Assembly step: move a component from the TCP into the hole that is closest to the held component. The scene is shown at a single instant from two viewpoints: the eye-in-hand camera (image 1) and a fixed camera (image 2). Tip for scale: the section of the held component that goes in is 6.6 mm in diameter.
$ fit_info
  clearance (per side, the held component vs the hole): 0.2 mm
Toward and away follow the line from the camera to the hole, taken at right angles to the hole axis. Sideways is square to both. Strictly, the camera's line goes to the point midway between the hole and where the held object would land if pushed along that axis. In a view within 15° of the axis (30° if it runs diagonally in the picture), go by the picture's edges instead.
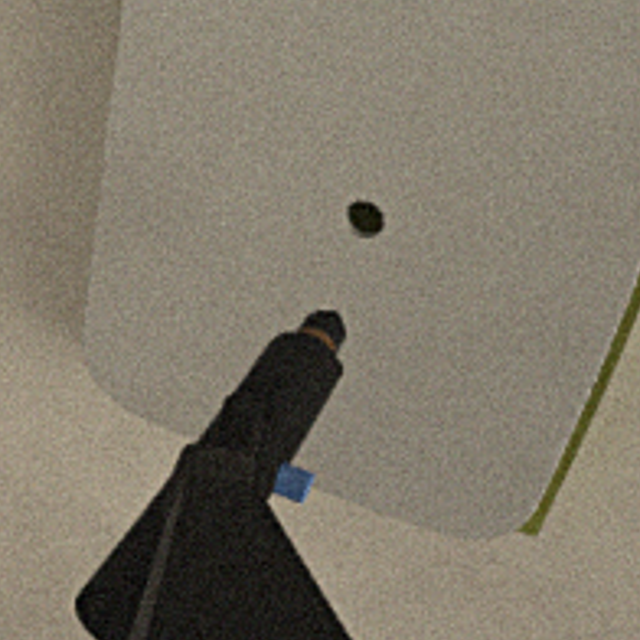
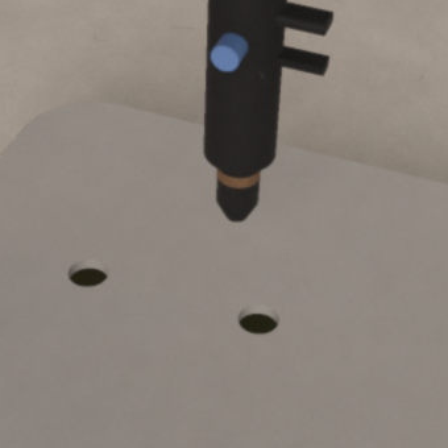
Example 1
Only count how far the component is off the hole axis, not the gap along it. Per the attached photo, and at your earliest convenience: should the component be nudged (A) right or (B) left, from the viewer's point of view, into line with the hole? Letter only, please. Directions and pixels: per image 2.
A
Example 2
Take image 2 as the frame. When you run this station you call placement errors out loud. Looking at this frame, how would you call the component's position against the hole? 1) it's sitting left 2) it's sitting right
1
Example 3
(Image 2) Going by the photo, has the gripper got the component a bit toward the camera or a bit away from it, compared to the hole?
A bit toward the camera, 1.9 mm.
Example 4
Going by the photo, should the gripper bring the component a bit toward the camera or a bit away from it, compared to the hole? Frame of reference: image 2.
A bit away from the camera, 1.9 mm.
